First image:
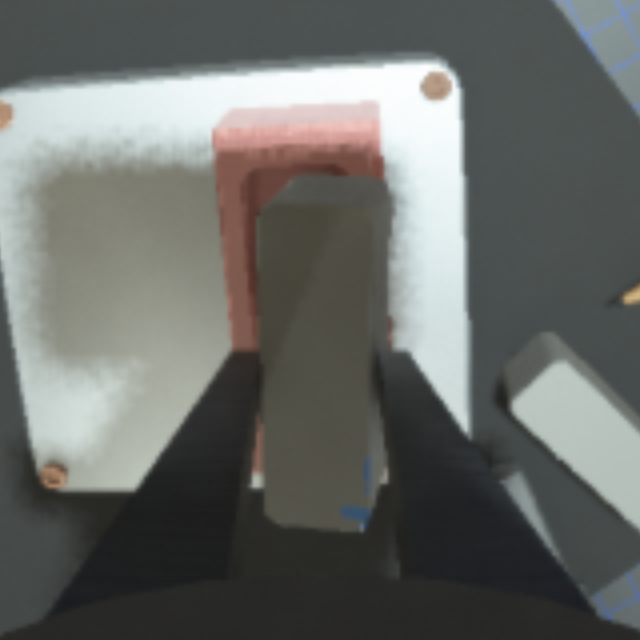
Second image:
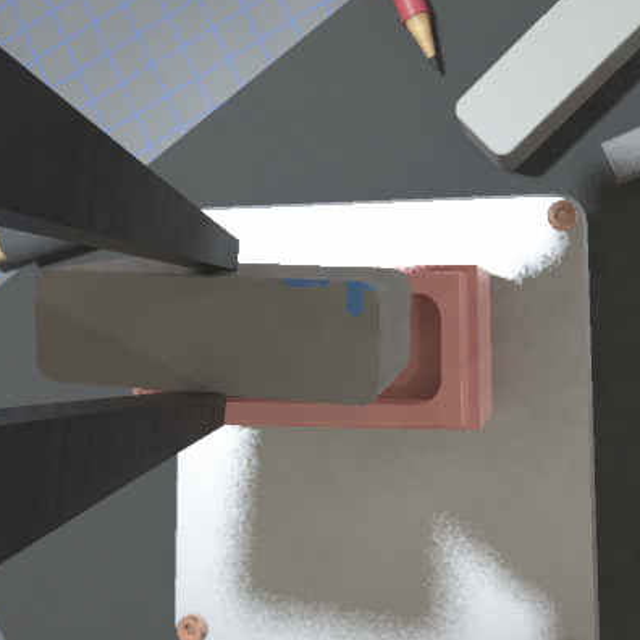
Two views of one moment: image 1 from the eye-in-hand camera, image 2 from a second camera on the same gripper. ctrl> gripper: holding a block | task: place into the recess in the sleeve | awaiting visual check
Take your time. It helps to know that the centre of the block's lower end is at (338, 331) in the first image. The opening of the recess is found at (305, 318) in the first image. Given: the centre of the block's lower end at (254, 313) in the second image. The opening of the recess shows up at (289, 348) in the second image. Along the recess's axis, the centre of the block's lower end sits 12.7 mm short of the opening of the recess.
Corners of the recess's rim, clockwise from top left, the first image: (237, 168), (351, 161), (368, 454), (264, 458)
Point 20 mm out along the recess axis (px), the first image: (299, 358)
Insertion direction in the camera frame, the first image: [0.03, -0.25, 0.97]
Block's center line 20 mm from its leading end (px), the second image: (201, 333)
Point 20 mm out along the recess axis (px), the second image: (247, 353)
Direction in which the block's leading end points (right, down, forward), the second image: [0.20, -0.08, 0.98]
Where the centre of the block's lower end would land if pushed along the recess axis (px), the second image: (281, 314)
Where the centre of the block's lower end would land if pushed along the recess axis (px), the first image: (340, 307)

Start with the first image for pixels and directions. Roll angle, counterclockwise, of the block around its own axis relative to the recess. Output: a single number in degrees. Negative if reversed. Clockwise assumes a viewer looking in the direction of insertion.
-4

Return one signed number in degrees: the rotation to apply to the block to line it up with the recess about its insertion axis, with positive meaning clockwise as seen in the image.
-4

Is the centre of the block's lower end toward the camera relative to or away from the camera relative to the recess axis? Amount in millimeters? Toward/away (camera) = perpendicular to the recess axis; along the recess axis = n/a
Toward, 3 mm

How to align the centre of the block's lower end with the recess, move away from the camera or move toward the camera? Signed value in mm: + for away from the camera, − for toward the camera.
3

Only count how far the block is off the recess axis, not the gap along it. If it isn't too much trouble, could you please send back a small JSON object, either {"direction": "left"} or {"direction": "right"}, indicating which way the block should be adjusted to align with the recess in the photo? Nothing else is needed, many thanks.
{"direction": "left"}

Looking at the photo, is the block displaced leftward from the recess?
No

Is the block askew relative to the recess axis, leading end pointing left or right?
Right

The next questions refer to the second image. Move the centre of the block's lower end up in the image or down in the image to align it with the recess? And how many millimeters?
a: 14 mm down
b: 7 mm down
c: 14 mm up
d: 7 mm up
b

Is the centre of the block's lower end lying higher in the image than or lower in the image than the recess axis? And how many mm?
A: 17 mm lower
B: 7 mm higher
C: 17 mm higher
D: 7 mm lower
B
